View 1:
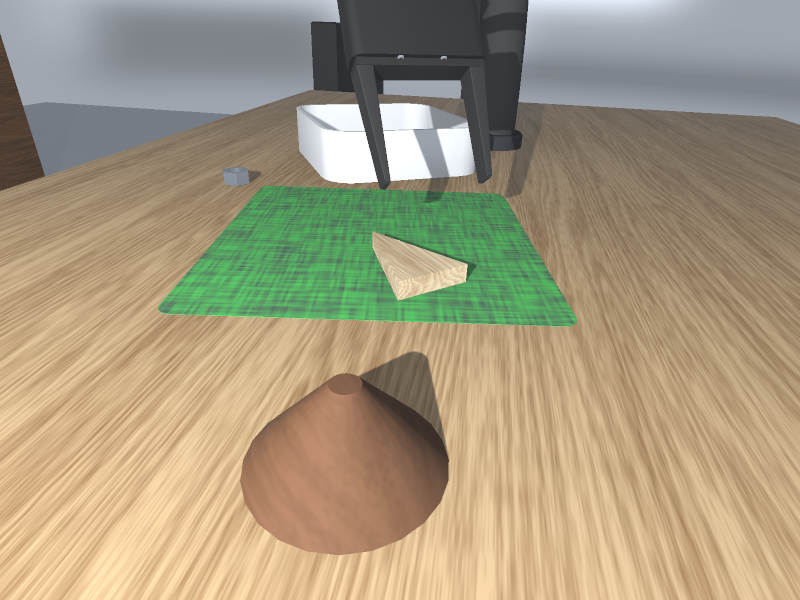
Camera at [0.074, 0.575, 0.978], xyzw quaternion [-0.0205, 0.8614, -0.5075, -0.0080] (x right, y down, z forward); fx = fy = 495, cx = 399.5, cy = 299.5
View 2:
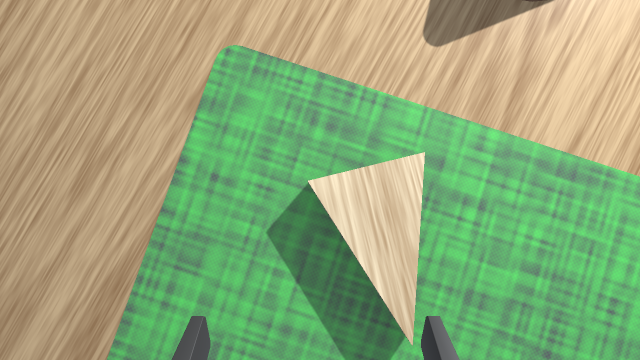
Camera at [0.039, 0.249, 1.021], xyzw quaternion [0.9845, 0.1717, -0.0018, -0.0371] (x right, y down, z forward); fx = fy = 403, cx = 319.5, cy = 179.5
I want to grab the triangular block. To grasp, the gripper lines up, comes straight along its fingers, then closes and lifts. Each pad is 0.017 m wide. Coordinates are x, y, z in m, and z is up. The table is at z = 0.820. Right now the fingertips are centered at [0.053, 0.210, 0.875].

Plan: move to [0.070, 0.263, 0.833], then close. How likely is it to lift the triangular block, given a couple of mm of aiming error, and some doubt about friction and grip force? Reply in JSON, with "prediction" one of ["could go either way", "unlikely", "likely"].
{"prediction": "unlikely"}
